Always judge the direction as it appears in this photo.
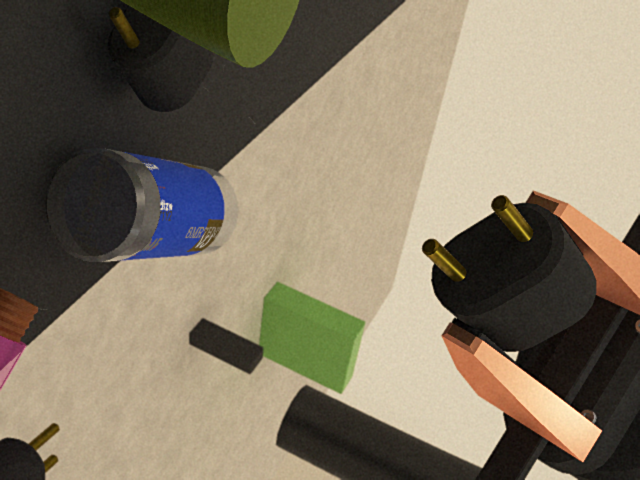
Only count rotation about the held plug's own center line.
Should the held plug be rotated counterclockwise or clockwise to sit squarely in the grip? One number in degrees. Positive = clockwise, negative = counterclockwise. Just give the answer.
-31
